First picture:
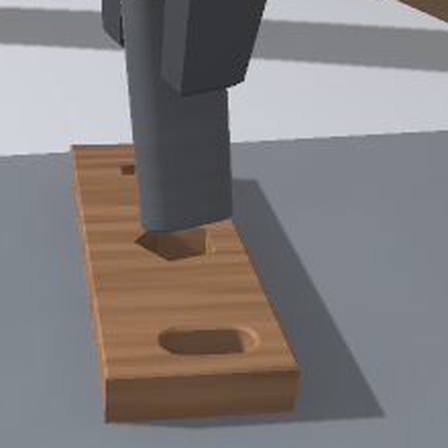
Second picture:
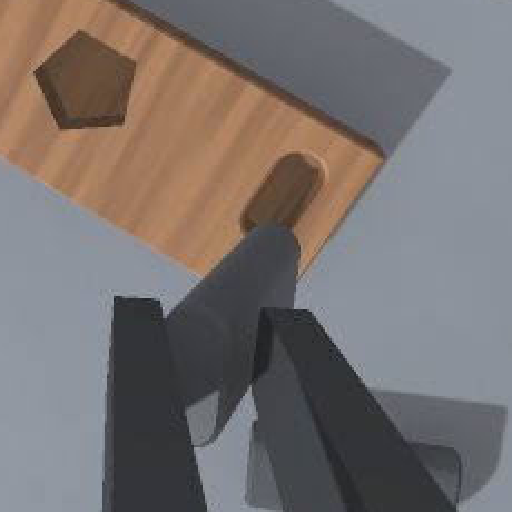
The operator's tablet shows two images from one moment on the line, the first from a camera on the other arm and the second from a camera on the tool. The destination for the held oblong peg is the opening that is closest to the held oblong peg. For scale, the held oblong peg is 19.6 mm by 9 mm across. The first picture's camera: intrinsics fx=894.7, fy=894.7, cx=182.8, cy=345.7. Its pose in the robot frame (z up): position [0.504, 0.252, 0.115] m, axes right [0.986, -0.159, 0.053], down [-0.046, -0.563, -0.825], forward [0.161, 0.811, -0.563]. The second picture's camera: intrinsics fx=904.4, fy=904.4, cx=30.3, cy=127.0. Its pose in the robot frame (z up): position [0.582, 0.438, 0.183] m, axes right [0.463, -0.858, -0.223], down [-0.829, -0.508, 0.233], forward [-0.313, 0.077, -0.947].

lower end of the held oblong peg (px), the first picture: (188, 223)
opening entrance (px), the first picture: (209, 339)
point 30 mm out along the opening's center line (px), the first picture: (220, 208)
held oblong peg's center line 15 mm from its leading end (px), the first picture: (182, 143)
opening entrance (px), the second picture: (283, 199)
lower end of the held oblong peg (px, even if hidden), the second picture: (269, 278)
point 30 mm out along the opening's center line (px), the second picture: (291, 257)
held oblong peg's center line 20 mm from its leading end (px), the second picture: (236, 320)
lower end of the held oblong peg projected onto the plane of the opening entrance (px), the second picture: (265, 224)
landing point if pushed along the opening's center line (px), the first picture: (180, 340)
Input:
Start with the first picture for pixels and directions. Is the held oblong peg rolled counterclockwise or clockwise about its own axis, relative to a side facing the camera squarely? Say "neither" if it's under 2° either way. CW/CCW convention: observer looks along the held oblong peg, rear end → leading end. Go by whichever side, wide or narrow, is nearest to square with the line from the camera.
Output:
counterclockwise
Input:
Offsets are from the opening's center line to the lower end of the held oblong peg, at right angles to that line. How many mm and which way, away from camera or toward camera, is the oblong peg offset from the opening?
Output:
1.1 mm toward the camera.
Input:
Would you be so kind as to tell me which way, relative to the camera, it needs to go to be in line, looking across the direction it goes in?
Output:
Away from the camera
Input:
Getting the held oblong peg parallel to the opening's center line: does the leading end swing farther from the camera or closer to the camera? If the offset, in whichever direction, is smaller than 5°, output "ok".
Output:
farther
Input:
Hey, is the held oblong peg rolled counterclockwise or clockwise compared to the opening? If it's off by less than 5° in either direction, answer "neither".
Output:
counterclockwise
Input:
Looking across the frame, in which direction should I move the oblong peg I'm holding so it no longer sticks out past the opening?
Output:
To the right.
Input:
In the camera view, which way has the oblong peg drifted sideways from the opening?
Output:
To the left
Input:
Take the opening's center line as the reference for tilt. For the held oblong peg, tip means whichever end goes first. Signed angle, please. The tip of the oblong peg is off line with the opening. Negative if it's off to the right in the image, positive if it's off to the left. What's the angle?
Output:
-8°
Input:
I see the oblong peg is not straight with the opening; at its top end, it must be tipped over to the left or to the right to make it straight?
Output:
It must be tipped to the right.
